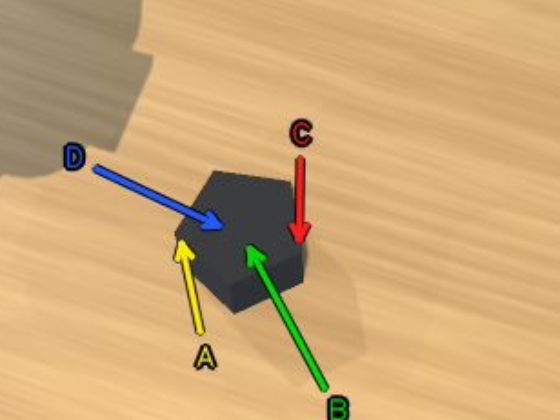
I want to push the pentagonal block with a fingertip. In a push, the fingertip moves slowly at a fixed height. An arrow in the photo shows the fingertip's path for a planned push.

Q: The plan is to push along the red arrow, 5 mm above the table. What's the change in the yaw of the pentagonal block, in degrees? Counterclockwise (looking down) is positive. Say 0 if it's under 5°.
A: -20
